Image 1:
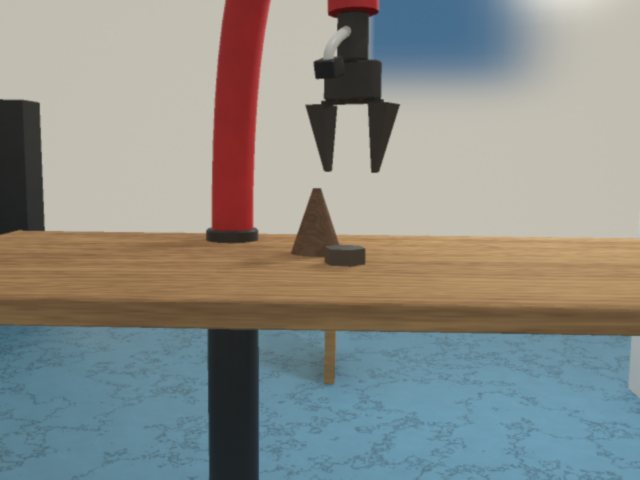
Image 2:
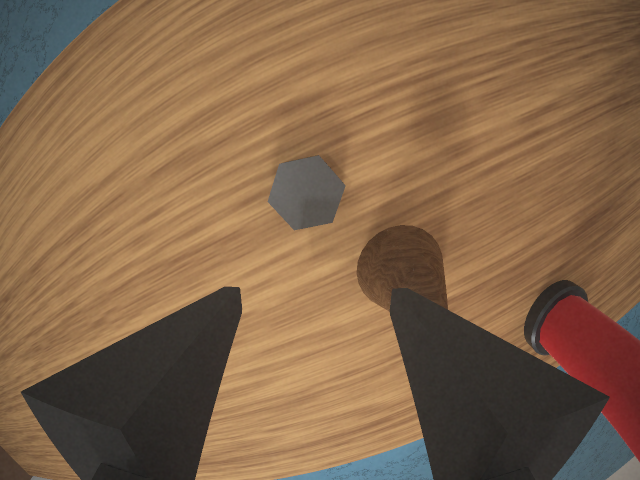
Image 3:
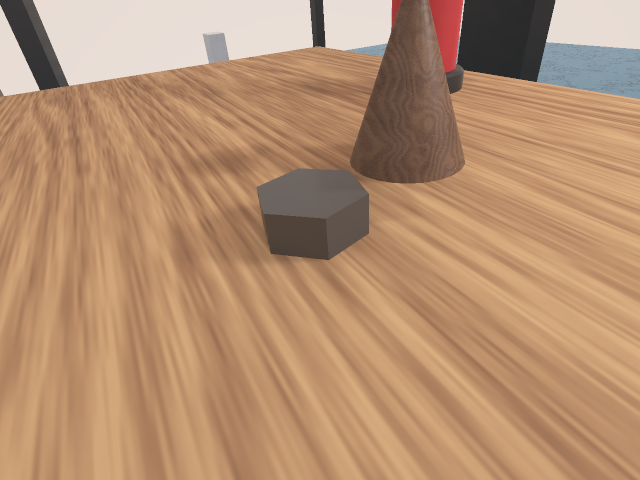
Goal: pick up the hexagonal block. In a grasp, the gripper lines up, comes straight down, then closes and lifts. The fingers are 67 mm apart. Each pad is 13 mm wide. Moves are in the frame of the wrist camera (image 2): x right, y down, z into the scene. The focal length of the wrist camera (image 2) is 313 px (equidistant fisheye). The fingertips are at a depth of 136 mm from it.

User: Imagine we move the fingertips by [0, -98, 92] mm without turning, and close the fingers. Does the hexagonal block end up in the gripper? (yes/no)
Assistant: no

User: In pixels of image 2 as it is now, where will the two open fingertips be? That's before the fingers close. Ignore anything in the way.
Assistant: [272, 145] and [361, 146]

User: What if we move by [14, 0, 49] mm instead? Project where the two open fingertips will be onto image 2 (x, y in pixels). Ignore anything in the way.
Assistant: [283, 284] and [395, 284]

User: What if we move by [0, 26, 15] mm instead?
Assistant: [250, 343] and [382, 344]
